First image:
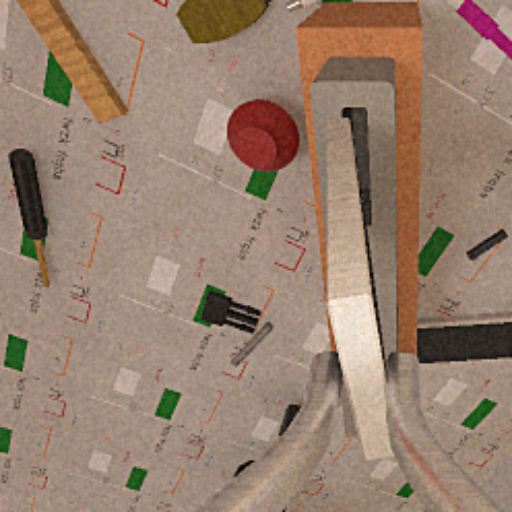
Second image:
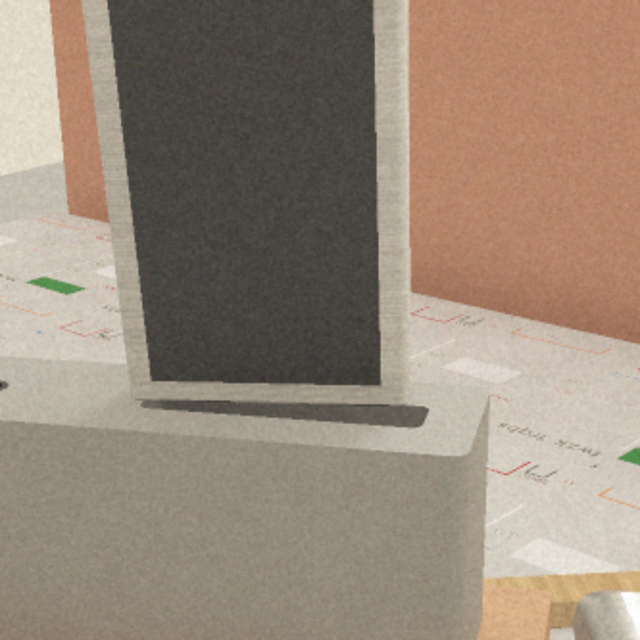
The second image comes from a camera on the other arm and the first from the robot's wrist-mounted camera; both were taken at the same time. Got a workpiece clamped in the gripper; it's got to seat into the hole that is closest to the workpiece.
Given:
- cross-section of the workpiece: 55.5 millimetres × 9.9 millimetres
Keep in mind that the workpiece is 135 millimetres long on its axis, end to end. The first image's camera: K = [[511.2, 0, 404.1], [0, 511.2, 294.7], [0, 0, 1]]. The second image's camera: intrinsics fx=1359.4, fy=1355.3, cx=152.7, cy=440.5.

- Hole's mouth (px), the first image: x=357, y=170
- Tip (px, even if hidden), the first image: x=348, y=179
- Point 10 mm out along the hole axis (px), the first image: x=356, y=179
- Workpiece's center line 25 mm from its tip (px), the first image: x=350, y=202
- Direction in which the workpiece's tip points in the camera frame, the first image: [-0.12, -0.57, 0.81]
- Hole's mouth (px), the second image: x=281, y=407
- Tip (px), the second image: x=269, y=393
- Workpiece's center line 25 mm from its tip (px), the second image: x=261, y=279
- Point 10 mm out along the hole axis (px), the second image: x=280, y=359
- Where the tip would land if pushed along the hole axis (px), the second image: x=269, y=397
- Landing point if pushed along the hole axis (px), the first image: x=348, y=178

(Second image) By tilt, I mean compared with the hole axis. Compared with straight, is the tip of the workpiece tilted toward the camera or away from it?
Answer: The tip is tilted 7° away from the camera.

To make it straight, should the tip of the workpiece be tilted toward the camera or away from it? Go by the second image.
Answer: The tip should be tilted 7° toward the camera.

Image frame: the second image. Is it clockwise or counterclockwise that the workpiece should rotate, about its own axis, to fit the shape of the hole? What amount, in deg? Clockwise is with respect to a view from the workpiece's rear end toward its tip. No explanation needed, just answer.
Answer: 6° clockwise

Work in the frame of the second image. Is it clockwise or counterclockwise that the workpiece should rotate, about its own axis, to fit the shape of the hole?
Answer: Clockwise

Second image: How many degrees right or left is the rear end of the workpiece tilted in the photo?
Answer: 2° left.

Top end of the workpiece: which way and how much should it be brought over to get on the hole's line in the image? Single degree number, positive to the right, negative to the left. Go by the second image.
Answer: 2°

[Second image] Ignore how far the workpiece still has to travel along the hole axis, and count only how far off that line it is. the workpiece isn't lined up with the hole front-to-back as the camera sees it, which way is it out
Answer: back, away from the camera

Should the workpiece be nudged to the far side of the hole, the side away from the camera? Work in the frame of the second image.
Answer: No

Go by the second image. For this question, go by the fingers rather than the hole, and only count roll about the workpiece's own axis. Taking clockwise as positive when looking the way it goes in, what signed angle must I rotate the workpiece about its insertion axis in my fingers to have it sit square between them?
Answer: 6°

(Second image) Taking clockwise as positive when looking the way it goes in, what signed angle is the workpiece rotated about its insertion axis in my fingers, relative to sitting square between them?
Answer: -6°
